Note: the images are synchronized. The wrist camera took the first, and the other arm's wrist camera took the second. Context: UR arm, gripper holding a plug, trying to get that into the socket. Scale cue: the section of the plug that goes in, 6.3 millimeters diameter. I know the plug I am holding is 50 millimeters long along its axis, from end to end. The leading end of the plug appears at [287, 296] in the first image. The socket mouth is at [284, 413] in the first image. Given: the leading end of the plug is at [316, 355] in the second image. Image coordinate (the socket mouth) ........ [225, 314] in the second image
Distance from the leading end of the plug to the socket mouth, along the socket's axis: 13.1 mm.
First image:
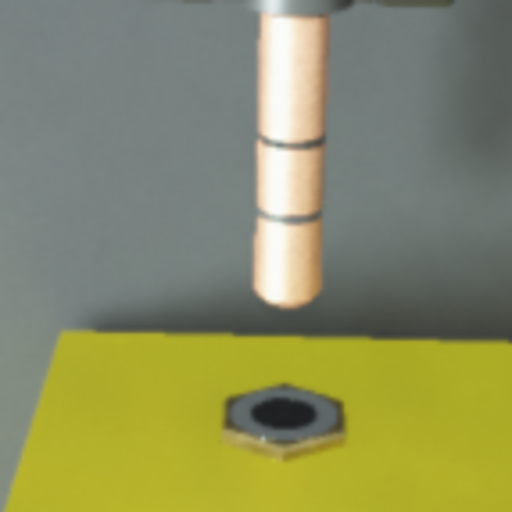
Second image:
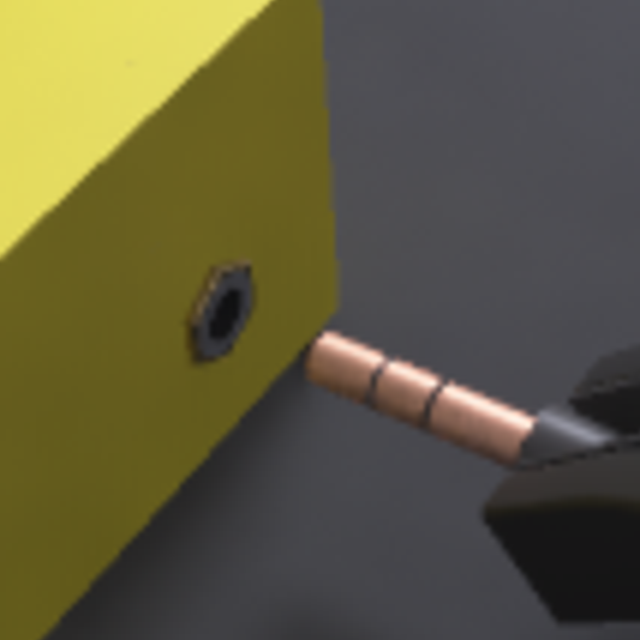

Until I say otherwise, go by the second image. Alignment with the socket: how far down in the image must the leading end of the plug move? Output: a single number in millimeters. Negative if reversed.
-0.2
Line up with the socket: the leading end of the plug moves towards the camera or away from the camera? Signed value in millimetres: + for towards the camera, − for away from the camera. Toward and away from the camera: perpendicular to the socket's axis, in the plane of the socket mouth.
0.2
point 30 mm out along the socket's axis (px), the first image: [291, 136]
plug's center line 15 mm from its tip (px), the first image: [291, 154]
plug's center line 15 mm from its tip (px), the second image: [424, 401]
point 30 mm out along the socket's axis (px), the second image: [438, 406]
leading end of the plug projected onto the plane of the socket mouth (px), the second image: [225, 316]
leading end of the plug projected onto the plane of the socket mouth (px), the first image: [284, 412]
